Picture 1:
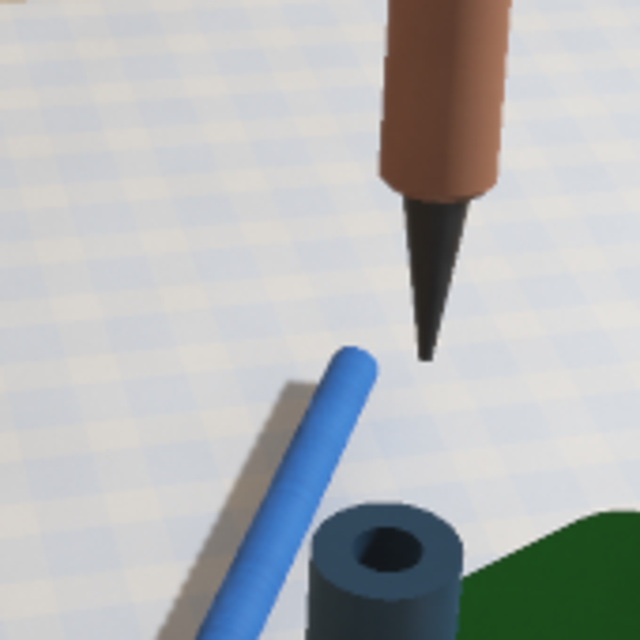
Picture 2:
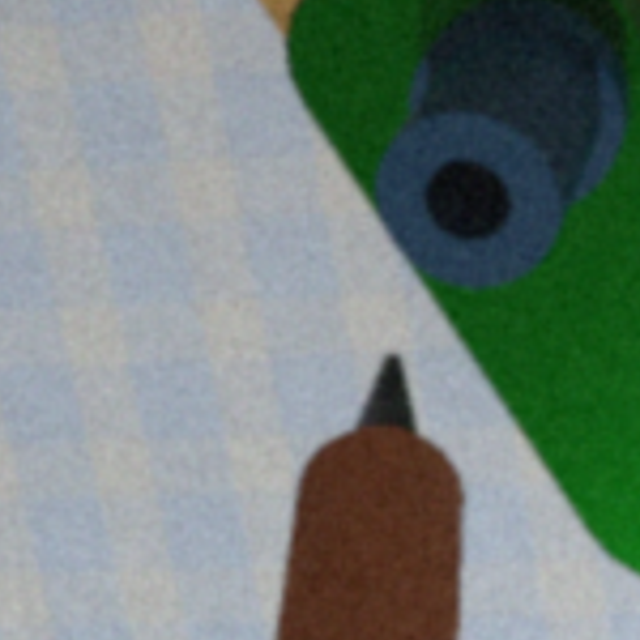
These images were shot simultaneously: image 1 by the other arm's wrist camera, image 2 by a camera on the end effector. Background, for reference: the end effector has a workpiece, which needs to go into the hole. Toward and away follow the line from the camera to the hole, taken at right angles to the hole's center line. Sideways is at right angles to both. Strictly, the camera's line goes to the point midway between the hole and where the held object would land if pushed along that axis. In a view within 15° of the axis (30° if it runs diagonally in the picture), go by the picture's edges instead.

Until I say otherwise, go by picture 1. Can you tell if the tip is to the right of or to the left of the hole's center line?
right
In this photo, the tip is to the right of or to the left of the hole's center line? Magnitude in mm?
right, 2.5 mm
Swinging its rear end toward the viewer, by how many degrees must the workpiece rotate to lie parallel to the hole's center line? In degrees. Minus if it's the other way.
12
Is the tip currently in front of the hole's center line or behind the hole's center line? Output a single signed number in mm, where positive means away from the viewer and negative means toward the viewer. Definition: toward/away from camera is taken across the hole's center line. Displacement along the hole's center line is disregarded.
0.2
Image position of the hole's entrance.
(387, 549)
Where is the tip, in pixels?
(425, 359)
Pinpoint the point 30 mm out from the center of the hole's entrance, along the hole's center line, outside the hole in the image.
(404, 327)
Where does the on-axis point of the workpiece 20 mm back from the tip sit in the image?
(437, 181)
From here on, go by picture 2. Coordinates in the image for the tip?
(392, 360)
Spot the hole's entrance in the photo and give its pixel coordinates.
(467, 200)
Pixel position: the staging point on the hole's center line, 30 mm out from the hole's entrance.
(381, 356)
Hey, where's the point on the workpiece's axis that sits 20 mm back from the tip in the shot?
(380, 495)
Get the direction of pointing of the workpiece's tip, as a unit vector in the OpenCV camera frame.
[0.00, -0.34, 0.94]
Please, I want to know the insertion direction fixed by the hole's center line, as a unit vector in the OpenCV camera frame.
[0.21, -0.31, 0.93]
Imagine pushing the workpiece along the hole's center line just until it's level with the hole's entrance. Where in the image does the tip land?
(465, 225)
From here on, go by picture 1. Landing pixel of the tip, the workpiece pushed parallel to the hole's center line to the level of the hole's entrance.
(409, 549)
